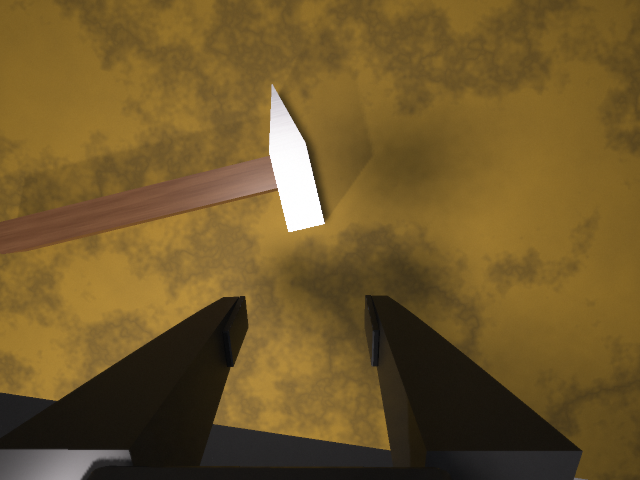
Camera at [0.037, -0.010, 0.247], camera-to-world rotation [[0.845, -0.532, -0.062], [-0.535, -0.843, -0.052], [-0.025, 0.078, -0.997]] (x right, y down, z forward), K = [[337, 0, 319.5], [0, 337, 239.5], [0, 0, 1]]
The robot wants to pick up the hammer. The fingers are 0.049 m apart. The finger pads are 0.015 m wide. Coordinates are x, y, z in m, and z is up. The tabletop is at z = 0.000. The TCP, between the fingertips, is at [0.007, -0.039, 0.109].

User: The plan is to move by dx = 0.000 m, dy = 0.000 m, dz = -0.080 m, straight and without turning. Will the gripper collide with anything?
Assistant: No

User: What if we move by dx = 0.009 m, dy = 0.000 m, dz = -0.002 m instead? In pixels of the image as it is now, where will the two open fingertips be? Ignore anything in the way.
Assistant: [265, 299] and [381, 298]

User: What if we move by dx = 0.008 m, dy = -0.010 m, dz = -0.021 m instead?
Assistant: [282, 306] and [385, 306]

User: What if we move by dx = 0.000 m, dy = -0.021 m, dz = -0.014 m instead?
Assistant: [279, 340] and [385, 339]

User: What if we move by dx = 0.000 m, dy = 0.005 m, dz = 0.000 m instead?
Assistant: [240, 301] and [358, 300]
